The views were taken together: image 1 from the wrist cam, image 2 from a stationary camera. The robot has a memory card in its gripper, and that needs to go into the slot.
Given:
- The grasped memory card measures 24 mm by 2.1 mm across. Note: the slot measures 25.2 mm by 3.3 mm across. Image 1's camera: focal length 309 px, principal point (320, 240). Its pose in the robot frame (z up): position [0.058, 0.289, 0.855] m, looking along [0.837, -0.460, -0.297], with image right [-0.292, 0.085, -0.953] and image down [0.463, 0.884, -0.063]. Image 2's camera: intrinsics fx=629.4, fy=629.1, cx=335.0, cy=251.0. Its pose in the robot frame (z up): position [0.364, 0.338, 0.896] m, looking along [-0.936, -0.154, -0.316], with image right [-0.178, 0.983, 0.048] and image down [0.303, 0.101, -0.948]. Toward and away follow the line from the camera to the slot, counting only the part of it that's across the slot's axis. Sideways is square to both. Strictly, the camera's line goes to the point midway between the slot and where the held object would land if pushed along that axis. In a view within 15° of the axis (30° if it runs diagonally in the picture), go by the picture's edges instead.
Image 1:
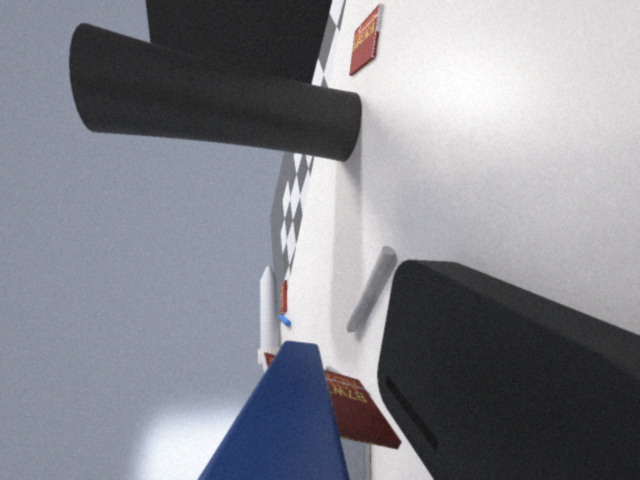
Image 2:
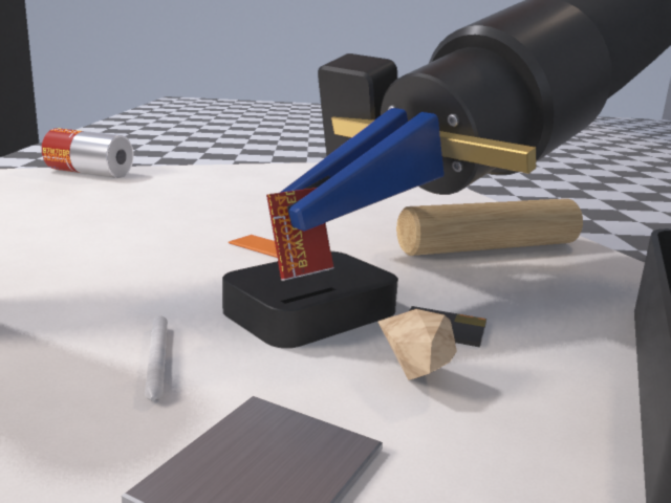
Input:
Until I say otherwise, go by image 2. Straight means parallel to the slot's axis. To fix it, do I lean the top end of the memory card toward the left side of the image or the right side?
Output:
Right side
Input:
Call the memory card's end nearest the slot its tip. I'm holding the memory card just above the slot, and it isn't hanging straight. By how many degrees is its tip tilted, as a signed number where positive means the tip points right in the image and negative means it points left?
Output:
12°
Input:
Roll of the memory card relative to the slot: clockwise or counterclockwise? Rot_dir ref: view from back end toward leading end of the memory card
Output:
Counterclockwise
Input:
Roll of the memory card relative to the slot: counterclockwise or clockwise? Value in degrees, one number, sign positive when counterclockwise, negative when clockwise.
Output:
+2
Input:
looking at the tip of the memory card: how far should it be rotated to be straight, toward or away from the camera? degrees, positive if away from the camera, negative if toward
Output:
+16°
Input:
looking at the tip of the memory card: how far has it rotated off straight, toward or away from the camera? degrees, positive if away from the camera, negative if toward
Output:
-16°
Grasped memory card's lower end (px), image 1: (376, 410)
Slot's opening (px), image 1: (408, 408)
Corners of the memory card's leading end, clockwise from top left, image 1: (359, 379), (402, 442), (398, 450), (356, 385)
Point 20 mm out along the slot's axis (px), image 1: (340, 416)
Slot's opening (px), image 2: (309, 295)
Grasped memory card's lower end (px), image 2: (308, 274)
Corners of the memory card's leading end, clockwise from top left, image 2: (281, 280), (330, 268), (333, 268), (284, 280)
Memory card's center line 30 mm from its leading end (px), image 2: (294, 196)
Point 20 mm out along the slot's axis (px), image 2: (311, 245)
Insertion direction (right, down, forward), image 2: [-0.05, 0.95, 0.32]
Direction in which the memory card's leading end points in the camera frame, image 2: [0.17, 0.98, 0.05]
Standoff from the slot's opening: 0.009 m
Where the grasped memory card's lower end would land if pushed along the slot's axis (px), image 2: (307, 296)
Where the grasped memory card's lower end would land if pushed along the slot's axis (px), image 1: (405, 406)
